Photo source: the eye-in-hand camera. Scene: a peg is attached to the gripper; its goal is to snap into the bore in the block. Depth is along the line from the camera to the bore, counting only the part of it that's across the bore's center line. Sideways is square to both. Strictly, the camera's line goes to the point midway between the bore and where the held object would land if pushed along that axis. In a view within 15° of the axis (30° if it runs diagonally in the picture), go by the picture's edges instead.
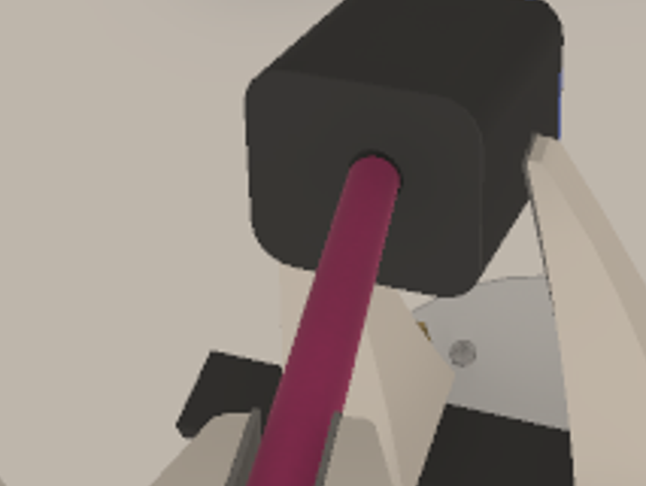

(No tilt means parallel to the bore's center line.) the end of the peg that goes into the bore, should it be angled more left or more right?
right
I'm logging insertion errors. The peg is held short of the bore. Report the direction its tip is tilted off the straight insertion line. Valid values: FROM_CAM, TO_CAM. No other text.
FROM_CAM
